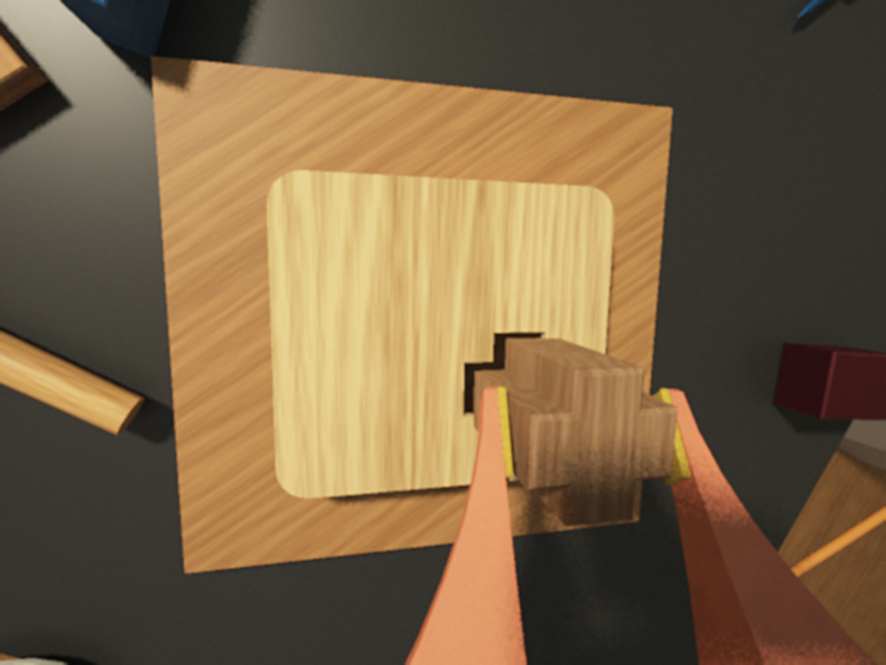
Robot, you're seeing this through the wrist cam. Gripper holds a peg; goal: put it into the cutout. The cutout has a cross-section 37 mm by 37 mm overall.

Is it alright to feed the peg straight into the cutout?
Yes. It's lined up and straight, so slide it straight in.

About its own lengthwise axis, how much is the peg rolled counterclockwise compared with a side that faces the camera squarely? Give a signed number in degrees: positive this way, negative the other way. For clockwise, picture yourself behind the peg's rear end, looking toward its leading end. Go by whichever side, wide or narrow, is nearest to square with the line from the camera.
34.6
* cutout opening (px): (517, 387)
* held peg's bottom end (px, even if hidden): (528, 395)
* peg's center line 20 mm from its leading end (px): (557, 415)
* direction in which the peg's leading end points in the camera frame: [-0.22, -0.15, 0.96]
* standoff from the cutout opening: 9.3 mm
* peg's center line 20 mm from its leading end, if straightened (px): (557, 415)
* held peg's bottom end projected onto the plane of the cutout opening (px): (517, 387)
